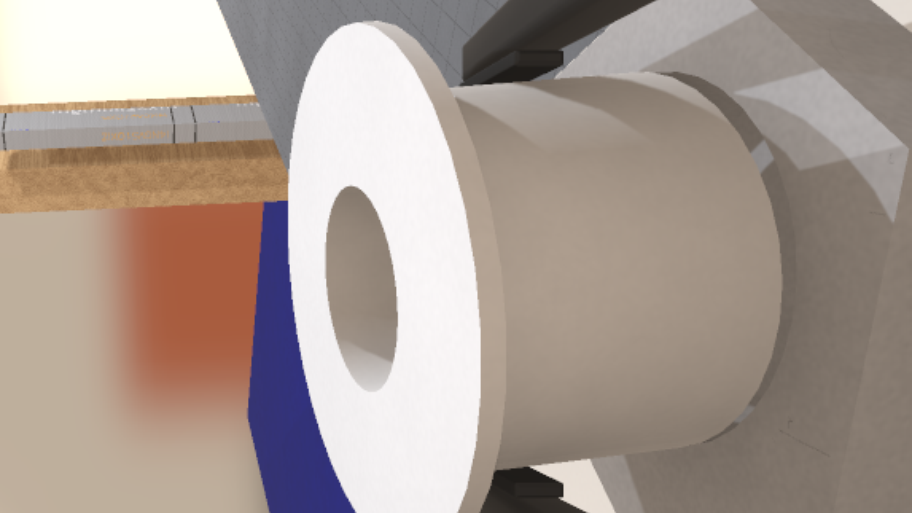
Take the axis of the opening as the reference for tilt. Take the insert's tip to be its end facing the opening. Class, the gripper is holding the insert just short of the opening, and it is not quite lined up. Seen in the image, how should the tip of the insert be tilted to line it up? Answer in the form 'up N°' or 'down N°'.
down 3°
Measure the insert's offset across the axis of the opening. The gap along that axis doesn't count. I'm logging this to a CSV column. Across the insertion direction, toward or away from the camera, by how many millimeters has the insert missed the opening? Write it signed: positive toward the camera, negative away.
2.4
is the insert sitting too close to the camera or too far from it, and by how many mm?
too close to the camera, 2.4 mm
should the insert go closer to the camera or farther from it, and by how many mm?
farther from the camera, 2.4 mm
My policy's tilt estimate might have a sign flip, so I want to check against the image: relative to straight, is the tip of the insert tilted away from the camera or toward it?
The tip is tilted away from the camera.
